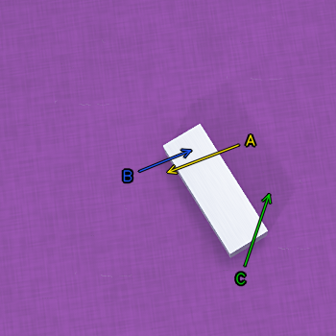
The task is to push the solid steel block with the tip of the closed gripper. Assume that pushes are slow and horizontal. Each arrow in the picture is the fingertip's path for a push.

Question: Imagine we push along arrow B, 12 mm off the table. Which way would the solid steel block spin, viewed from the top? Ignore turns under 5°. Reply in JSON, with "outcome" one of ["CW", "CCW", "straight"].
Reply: {"outcome": "CW"}
